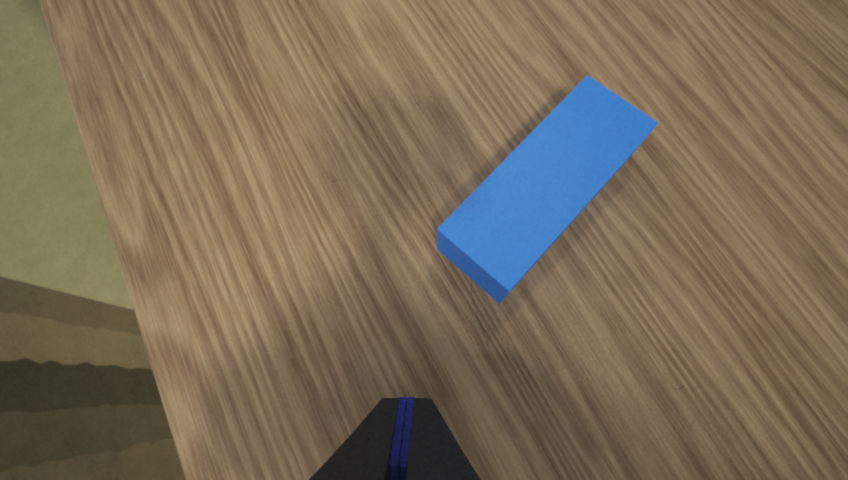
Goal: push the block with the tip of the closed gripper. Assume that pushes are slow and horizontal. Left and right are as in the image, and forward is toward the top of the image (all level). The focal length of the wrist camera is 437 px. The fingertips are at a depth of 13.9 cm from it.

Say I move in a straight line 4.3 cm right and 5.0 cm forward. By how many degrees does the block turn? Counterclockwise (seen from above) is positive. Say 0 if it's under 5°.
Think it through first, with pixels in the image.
The push goes from (407, 410) to (532, 259).
In the image, it goes mostly up.
The center of mass is at (544, 188). Projected to the push's height, it's at (541, 193).
The push's line passes right of the center of mass.
Pushing up, right of the center of mass, turns it counterclockwise.
Answer: 10

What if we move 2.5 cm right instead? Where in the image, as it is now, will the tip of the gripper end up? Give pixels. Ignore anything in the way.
(485, 411)

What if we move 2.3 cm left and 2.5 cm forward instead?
(339, 331)

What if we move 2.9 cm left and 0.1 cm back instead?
(315, 414)
